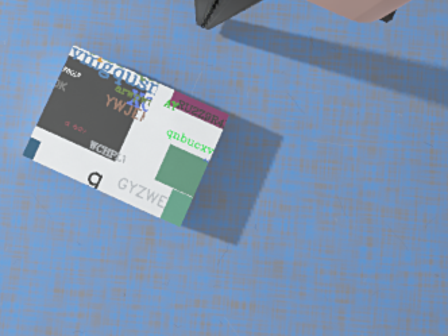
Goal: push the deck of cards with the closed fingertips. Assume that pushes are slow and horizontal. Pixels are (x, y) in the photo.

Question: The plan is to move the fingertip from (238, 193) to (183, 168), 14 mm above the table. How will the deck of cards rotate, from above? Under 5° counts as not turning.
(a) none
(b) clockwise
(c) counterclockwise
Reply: a
